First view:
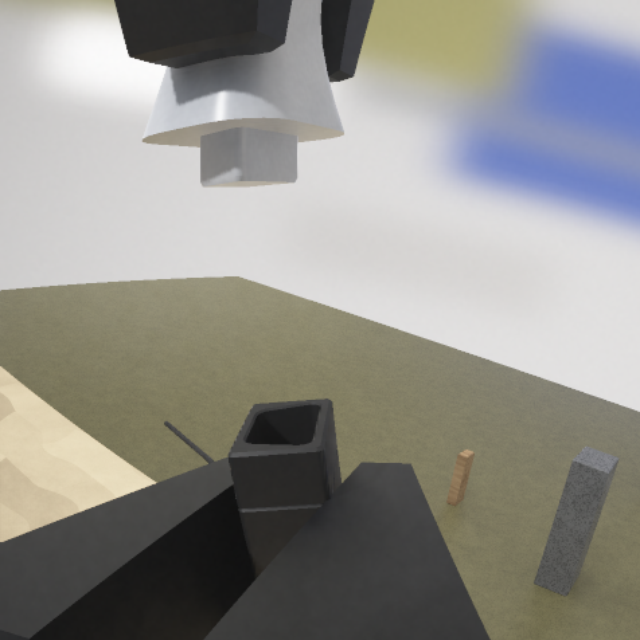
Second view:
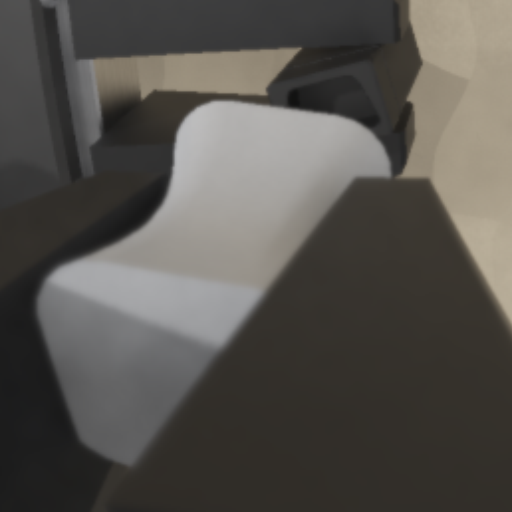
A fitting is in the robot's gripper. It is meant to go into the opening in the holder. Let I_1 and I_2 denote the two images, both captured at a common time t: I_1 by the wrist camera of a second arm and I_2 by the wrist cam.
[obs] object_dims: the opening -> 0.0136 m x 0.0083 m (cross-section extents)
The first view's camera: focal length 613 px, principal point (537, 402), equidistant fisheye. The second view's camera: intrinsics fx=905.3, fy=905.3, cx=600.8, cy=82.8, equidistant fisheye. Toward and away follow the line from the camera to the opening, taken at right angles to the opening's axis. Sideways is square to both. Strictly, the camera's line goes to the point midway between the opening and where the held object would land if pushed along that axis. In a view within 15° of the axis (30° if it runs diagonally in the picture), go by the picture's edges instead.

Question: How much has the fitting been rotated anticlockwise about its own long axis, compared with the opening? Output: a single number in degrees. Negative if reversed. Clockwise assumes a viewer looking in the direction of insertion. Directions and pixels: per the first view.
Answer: -22.4
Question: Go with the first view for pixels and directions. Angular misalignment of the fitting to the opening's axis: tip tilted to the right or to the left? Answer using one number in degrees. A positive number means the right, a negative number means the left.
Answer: -0.9
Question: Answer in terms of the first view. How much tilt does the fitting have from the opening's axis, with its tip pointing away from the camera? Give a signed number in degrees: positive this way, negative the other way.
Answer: -2.4
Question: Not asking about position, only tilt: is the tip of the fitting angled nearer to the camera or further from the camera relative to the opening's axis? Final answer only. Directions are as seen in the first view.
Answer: Nearer
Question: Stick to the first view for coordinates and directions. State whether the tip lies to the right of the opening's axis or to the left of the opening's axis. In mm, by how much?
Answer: Left, 1.9 mm
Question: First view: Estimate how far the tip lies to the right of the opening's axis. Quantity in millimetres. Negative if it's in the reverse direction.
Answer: -1.9
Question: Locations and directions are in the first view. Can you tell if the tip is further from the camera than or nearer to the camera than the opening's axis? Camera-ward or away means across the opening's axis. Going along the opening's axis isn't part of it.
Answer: Further
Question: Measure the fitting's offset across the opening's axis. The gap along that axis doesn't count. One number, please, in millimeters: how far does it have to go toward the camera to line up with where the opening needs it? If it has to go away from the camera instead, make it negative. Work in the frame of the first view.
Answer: +3.9 mm
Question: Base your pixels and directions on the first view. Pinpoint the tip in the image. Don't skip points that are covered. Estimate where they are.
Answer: (247, 184)
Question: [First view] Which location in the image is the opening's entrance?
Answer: (283, 423)
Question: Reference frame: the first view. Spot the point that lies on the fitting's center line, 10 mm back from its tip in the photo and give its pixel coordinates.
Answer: (247, 101)
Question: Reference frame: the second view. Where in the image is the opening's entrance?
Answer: (328, 110)
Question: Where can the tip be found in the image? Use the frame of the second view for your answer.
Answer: (291, 171)
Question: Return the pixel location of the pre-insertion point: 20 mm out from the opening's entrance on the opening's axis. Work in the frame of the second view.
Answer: (291, 167)
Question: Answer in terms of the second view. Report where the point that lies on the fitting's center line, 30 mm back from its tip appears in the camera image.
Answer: (216, 317)
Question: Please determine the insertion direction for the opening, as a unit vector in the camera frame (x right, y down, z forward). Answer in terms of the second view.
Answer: [-0.05, -0.32, 0.95]
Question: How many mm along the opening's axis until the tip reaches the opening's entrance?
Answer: 28.8 mm
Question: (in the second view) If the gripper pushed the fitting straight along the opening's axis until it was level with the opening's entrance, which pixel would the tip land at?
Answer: (344, 87)
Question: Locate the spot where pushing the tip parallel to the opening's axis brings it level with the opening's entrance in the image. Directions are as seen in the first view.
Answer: (267, 414)
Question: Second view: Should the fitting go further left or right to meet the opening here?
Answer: left
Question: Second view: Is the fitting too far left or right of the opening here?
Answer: right
